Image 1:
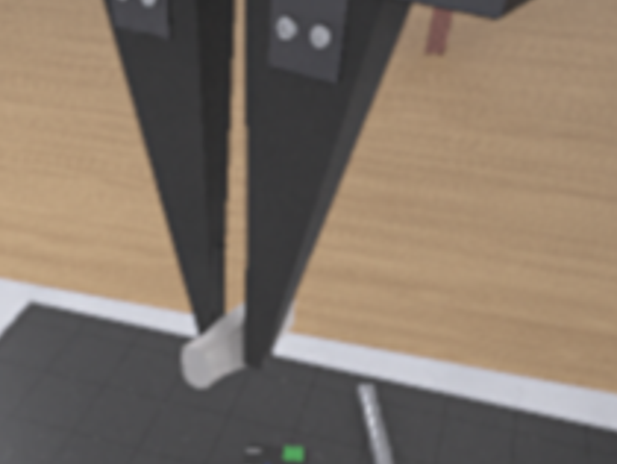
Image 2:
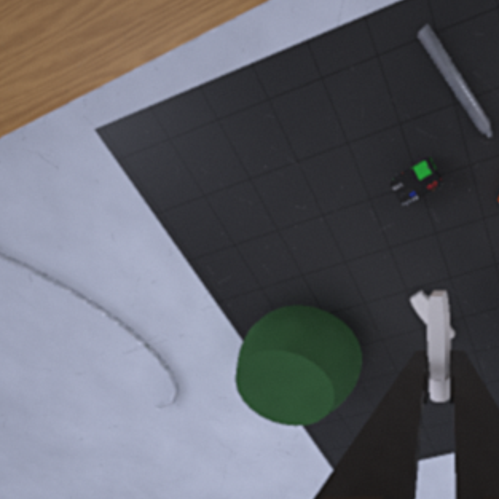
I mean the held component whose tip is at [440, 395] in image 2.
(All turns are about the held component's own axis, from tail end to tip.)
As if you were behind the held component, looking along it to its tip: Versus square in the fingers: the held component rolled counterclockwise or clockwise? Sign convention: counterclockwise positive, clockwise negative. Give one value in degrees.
-9
